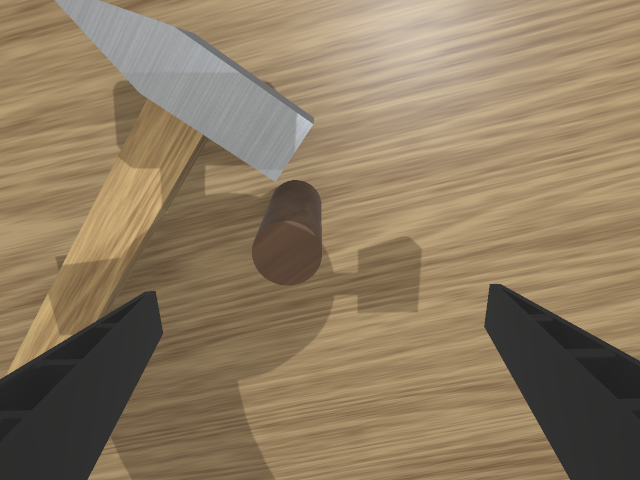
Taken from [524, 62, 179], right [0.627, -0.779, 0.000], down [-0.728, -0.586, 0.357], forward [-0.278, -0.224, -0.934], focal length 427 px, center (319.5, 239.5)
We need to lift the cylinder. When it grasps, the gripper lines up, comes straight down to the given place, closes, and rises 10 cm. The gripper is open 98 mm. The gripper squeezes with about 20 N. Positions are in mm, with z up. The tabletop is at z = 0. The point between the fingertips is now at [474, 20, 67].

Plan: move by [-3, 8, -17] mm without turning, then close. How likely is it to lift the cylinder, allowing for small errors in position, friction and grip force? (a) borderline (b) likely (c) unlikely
a

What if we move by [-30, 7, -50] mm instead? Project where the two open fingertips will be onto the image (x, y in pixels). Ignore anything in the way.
[149, 290] and [379, 285]

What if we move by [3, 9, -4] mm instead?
[141, 283] and [467, 276]

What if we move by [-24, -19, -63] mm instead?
[216, 300] and [428, 295]

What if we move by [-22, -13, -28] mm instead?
[184, 333] and [441, 328]

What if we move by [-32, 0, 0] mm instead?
[107, 380] and [413, 374]

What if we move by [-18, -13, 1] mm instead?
[164, 375] and [474, 369]

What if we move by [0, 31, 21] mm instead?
[16, 288] and [429, 279]
